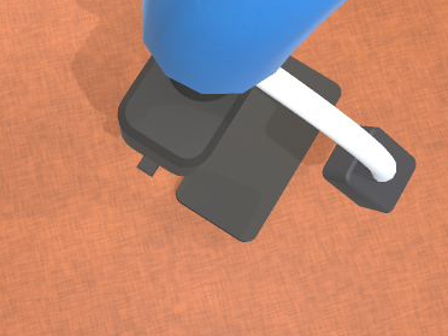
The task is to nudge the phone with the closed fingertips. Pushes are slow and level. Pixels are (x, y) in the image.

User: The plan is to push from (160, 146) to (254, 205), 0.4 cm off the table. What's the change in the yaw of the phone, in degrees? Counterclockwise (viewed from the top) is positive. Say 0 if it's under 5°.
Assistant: 38
